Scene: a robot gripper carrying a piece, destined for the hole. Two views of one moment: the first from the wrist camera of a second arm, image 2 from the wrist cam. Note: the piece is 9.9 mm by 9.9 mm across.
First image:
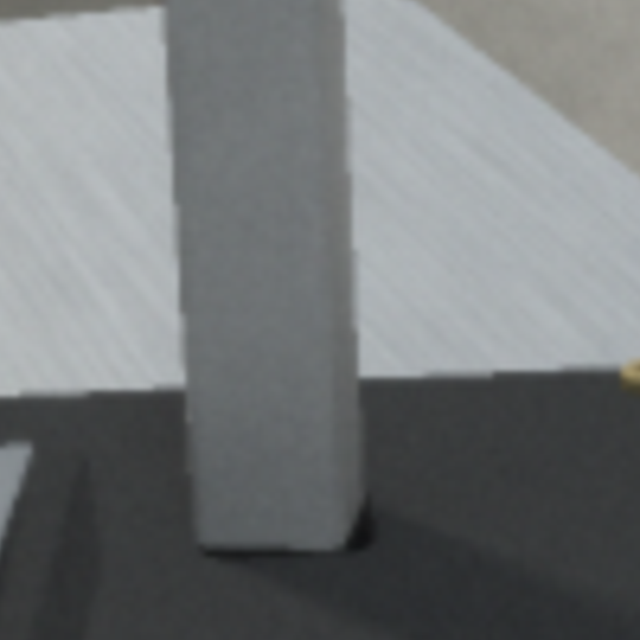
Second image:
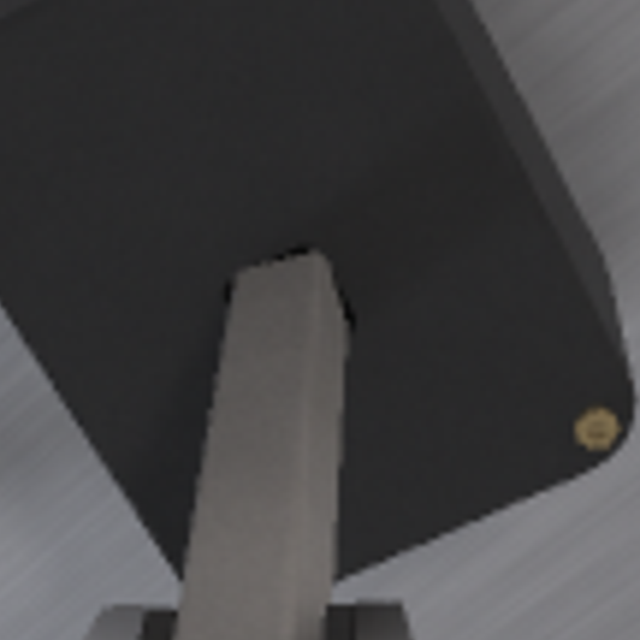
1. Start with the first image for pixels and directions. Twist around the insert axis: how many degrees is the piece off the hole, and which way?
11.9°, clockwise
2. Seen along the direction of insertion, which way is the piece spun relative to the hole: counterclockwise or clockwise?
It's spun clockwise.
